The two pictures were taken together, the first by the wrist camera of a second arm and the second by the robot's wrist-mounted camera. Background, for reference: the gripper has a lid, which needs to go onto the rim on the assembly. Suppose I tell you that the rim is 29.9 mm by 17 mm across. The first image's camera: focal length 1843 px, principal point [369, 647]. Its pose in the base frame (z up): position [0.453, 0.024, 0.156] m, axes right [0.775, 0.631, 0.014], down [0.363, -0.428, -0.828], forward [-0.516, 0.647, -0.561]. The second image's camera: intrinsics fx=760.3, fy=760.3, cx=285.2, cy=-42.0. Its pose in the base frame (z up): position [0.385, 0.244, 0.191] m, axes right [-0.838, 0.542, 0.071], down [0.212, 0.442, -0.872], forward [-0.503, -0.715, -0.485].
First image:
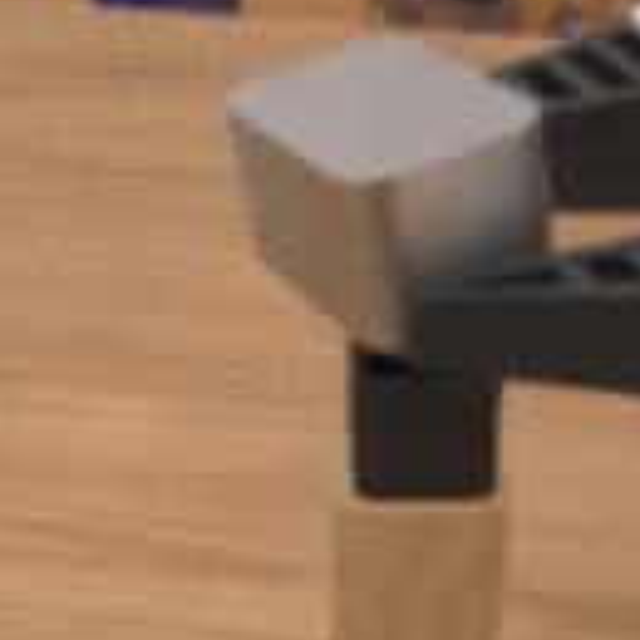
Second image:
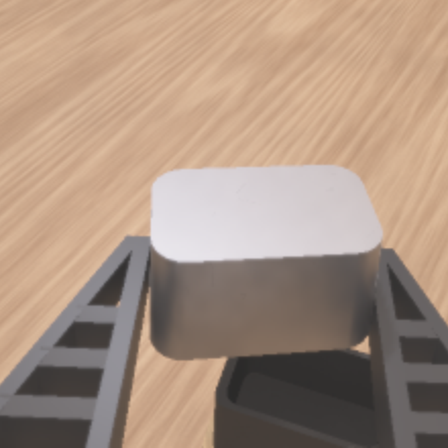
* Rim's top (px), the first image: [421, 331]
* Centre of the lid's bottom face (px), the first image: [402, 267]
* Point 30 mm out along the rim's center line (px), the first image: [429, 78]
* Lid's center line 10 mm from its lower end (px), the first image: [387, 182]
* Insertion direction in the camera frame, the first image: [-0.01, 0.83, 0.56]
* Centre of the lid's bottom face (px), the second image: [257, 300]
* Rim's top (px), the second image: [310, 382]
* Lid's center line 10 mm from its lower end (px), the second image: [260, 252]
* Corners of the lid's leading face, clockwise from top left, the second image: [150, 259], [344, 249], [378, 347], [148, 364]
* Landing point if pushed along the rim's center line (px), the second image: [253, 347]
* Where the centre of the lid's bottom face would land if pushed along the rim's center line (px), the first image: [399, 372]
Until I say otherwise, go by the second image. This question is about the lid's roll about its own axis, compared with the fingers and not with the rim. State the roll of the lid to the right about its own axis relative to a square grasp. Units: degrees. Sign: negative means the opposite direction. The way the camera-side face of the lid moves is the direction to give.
8
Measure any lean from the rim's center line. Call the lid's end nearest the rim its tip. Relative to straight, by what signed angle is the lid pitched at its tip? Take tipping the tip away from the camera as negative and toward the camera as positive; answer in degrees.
+11°
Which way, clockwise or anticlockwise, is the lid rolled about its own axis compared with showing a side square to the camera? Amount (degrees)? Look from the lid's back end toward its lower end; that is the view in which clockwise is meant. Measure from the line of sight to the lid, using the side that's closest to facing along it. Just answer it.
10° anticlockwise
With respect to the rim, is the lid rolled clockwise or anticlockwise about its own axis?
Anticlockwise
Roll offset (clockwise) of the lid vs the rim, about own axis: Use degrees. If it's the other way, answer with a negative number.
-24
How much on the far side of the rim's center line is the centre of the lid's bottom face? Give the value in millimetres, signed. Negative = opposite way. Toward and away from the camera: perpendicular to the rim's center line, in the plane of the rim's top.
5.1
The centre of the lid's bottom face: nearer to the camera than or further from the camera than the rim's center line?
Further
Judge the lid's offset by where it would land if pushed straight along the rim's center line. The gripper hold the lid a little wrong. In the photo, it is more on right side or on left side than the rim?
Left side
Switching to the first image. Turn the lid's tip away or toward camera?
toward
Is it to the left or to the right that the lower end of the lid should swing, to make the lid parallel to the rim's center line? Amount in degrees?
10° left
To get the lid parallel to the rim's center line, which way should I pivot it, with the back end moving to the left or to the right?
Right
